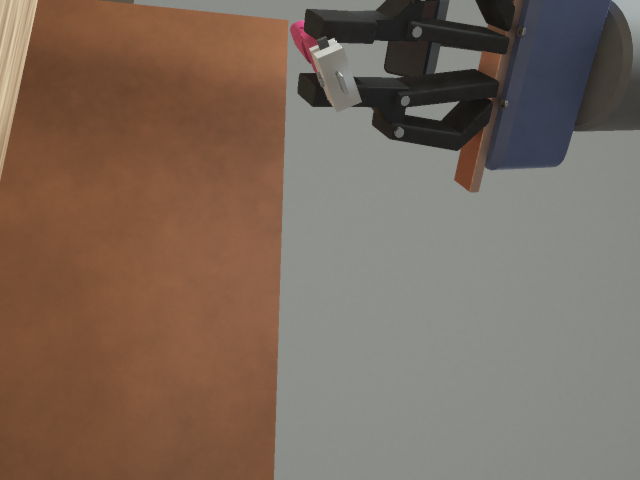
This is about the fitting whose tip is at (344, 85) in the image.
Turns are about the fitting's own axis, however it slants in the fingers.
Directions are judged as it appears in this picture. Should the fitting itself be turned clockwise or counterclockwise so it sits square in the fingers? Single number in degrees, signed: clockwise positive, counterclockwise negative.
26
